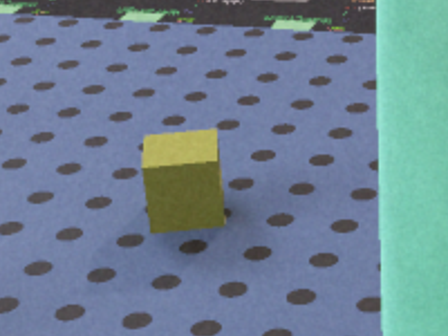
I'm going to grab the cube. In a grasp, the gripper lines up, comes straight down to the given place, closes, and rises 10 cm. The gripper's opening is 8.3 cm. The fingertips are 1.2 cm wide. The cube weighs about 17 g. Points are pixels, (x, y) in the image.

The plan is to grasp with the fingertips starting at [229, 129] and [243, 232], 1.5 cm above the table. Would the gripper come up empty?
Yes.
